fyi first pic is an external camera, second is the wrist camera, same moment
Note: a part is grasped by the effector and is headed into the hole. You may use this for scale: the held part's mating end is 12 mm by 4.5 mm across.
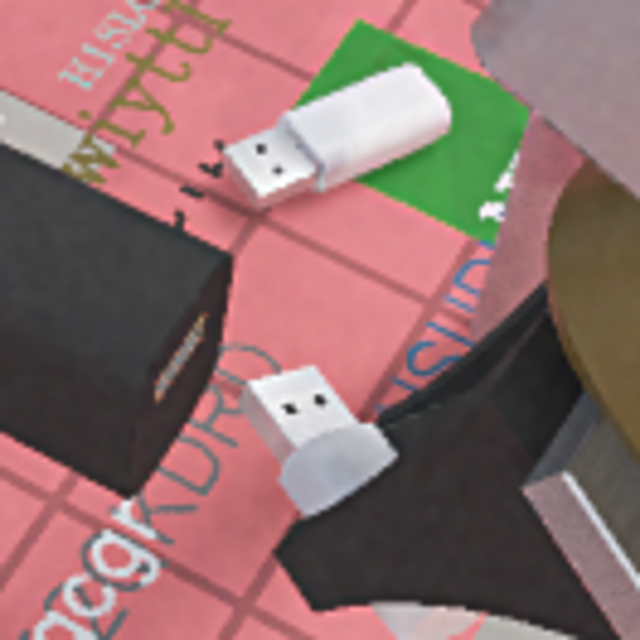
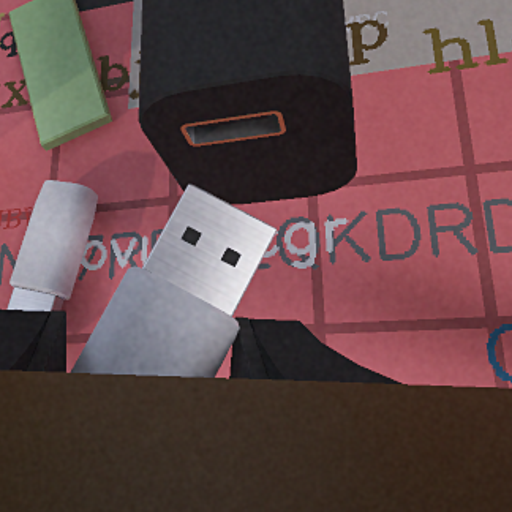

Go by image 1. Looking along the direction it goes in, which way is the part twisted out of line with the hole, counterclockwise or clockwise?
It's twisted 19° clockwise out of line.
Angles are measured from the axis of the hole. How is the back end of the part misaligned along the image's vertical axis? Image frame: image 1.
Tilted down
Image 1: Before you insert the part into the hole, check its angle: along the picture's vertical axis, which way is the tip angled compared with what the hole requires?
Up
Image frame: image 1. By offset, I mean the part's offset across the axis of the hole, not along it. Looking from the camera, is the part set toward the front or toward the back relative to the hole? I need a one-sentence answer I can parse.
It is set toward the front.
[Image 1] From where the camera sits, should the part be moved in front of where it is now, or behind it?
behind
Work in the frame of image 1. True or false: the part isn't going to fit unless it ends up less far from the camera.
False
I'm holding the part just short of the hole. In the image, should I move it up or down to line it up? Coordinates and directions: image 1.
down
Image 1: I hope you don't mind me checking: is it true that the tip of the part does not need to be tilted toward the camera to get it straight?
No
